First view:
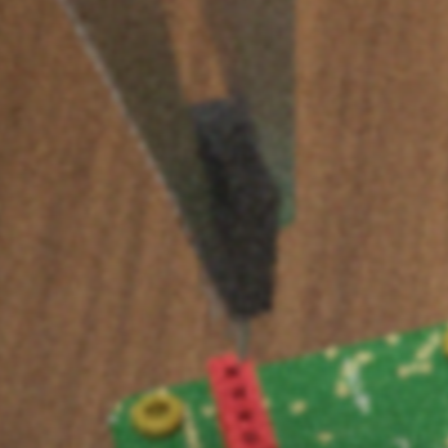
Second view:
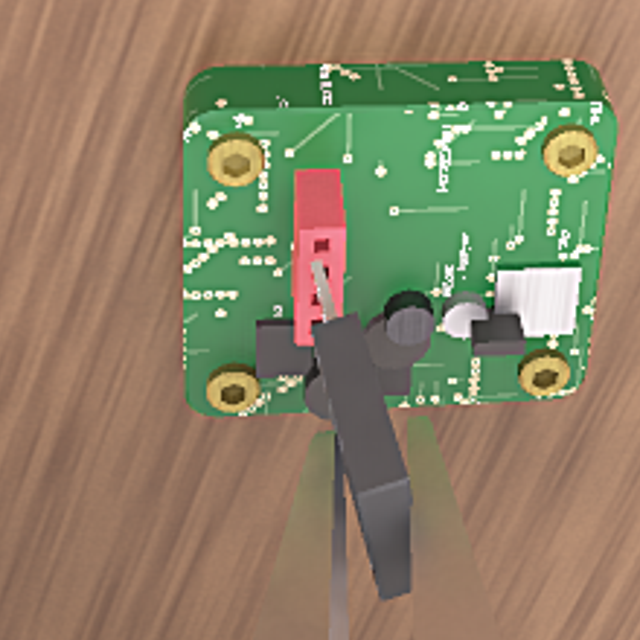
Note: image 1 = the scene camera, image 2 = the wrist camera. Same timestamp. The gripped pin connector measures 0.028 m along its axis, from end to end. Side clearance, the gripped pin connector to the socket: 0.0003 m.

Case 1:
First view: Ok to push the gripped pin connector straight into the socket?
No. Tilt the gripped pin connector's tail end 9 degrees to the left and 4 degrees further from the camera, pivoting on its tip. Turn it 11 degrees clockwise, as seen from its tail end. Move the gripped pin connector 1 mm to the right and 5 mm nearer to the camera. Then slide it straight in.
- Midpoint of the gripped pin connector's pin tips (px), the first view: (222, 326)
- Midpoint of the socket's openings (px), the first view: (241, 403)
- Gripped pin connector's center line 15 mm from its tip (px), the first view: (228, 233)
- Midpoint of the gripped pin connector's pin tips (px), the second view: (324, 301)
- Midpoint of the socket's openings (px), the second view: (320, 287)
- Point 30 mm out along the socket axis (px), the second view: (340, 516)
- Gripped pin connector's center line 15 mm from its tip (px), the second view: (359, 420)
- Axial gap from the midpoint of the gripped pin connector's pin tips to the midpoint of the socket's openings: 8 mm
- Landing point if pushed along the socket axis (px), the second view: (320, 251)
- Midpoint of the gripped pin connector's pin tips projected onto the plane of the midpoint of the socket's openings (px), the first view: (231, 374)
